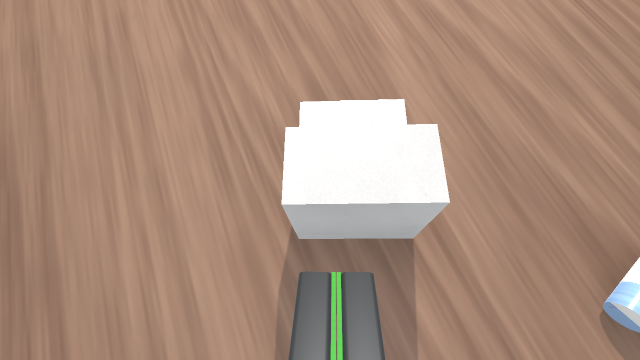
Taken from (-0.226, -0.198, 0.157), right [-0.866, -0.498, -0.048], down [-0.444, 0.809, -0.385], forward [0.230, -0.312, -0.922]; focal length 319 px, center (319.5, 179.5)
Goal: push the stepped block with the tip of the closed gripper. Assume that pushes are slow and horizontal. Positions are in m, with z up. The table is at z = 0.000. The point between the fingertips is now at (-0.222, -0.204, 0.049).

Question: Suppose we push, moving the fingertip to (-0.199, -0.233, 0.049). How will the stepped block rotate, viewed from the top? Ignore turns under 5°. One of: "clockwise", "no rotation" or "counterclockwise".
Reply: clockwise

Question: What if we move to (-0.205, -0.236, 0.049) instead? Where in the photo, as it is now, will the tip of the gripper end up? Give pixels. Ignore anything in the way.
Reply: (336, 183)

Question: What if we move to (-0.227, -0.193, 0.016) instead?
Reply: (332, 327)

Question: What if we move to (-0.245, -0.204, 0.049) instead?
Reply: (401, 328)

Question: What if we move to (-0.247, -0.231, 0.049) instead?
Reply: (440, 254)
